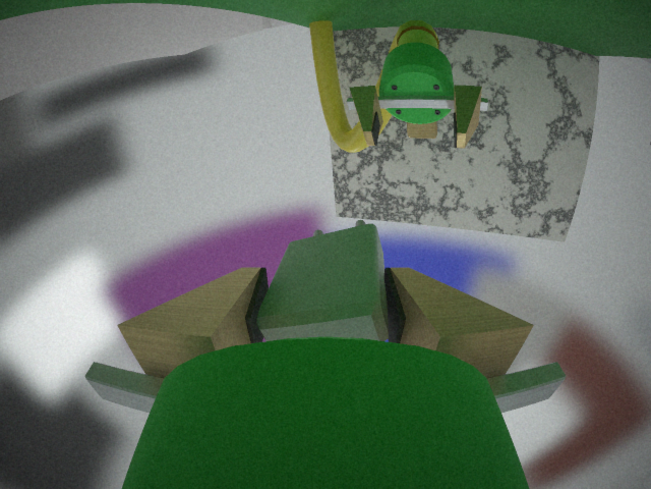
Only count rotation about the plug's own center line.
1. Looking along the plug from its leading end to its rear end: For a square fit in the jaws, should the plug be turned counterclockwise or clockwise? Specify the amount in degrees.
counterclockwise, 18 degrees
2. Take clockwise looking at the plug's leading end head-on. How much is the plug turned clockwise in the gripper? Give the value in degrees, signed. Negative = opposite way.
18
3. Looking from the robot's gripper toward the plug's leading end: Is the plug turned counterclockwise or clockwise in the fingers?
counterclockwise
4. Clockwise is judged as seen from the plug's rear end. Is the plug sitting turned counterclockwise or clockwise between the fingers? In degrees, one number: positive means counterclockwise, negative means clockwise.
18
